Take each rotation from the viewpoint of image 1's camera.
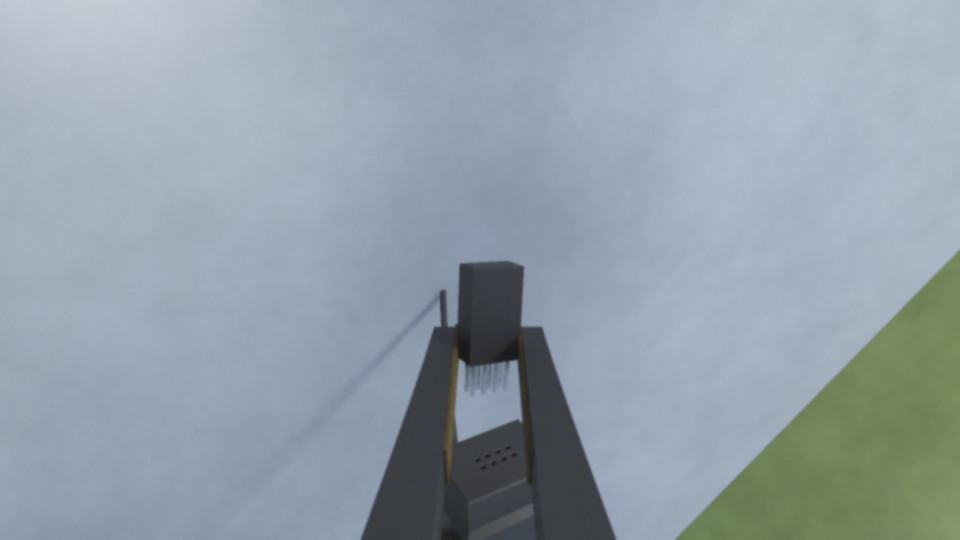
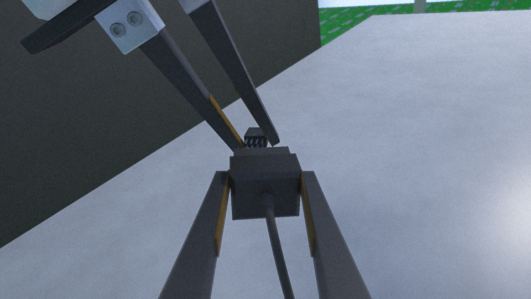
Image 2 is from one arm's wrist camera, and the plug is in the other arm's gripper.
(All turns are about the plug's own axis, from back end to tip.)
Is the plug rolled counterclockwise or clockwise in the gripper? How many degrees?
28° counterclockwise

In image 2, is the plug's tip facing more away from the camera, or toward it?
toward
